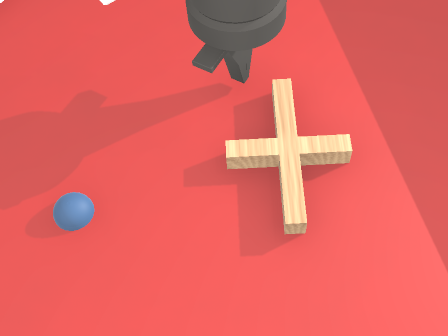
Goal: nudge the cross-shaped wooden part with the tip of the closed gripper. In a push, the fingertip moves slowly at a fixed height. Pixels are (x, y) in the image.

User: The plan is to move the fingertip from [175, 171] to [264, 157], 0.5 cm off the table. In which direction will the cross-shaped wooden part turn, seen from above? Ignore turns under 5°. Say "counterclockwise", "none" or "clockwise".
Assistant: none
